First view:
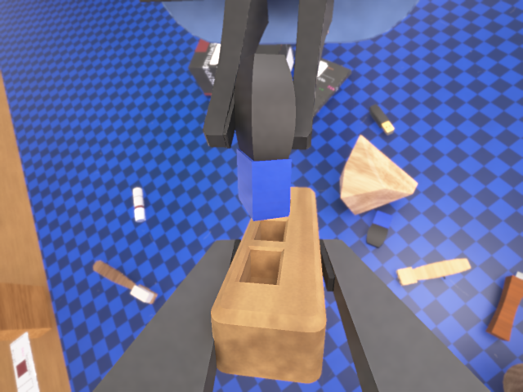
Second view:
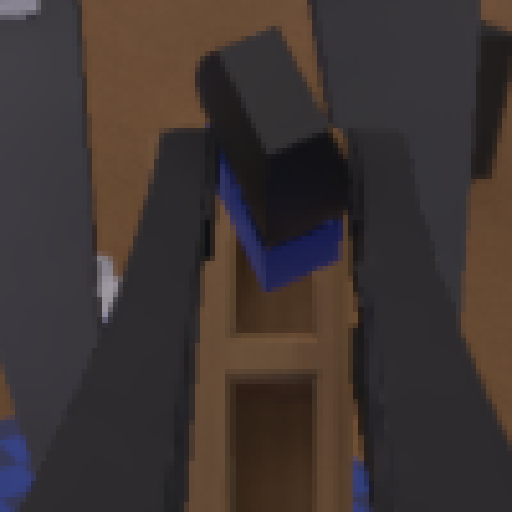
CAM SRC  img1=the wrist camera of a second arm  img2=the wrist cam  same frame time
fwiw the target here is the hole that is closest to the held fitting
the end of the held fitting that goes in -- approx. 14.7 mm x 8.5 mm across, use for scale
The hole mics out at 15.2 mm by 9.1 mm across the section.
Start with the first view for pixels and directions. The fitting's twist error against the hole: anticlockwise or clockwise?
The twist error is anticlockwise.

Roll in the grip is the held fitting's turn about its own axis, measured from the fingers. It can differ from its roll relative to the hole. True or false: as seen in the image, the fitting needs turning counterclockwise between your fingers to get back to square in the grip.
False

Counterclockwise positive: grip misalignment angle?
+25°
